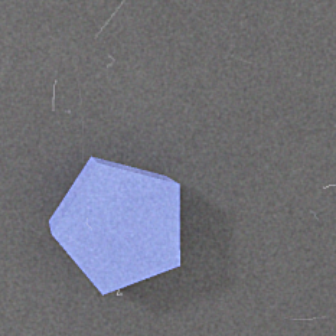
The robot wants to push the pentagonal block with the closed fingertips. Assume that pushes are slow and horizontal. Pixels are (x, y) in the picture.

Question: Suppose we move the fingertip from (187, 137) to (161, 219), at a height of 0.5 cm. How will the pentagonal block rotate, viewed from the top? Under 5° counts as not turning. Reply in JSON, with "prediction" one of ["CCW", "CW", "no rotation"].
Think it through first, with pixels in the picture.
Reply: In the picture, it goes mostly down.
The center of mass is at (117, 223). Projected to the push's height, it's at (115, 219).
The push's line passes right of the center of mass.
Pushing down, right of the center of mass, turns it clockwise.
Answer: {"prediction": "CW"}
